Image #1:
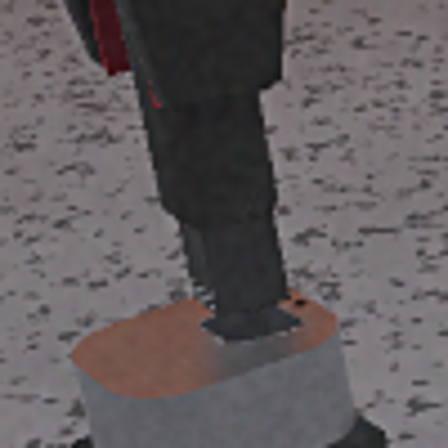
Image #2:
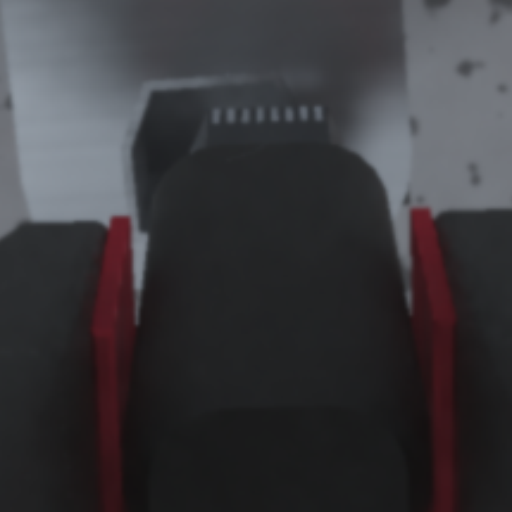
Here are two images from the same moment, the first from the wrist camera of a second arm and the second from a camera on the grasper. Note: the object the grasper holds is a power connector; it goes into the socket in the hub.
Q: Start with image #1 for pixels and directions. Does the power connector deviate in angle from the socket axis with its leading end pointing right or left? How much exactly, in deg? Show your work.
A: Leading end at (239, 297)
20 mm back along its center line: (214, 177)
If it were straight, that would be at (215, 176)
The difference has a component of 0.2 px left
At about 6.82 px/mm, that's 0.2 / 6.82 = 0.0 mm
Its tail end leans asin(0.0 / 20) = 0° that way
Answer: 0 degrees
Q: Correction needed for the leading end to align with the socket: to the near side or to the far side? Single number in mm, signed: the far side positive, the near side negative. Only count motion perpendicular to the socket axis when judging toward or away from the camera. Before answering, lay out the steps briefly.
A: Image #1: leading end at (239, 297), socket at (249, 322)
Image #2: leading end at (269, 174), socket at (218, 156)
Let g be the gap along the axis, d the offset away from image #1's camera, and s the offset to the right in image #1
s ≈ -0.6 mm
In image #1 it looks 3.9 mm out along the axis: 0.92 g + 0.4 d = 3.9
In image #2 it looks 4.0 mm across the axis (right is positive): 0.97 d - 0.26 s = 4.0
Solving: g = 2.5 mm, d = 4.0 mm
Answer: -4.0
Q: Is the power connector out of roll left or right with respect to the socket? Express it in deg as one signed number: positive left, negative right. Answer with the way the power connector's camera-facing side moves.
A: 3
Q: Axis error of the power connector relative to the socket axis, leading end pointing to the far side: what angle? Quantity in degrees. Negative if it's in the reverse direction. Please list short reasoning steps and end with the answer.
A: Leading end at (239, 297)
20 mm back along its center line: (214, 177)
If it were straight, that would be at (215, 176)
The difference has a component of 0.0 px to the far side
At about 2.3 px/mm, that's 0.0 / 2.3 = 0.0 mm
Its tail end leans asin(0.0 / 20) = 0° that way
Answer: 0
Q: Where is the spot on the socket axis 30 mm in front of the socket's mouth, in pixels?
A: (211, 138)
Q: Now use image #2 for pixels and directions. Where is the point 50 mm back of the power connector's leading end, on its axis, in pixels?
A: (277, 454)
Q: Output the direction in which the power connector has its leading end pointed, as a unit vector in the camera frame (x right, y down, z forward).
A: [-0.02, -0.27, 0.96]
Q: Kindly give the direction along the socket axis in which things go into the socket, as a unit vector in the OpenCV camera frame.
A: [-0.02, -0.28, 0.96]
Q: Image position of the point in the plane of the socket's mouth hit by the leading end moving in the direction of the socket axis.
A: (268, 163)
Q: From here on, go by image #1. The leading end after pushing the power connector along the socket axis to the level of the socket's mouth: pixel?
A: (242, 312)
